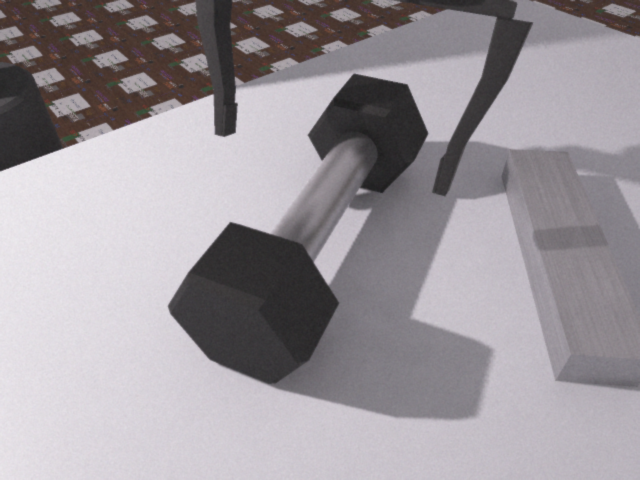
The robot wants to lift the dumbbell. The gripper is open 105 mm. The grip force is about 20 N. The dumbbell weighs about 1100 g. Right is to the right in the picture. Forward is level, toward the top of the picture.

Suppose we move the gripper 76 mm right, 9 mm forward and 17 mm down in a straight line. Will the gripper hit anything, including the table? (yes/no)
yes
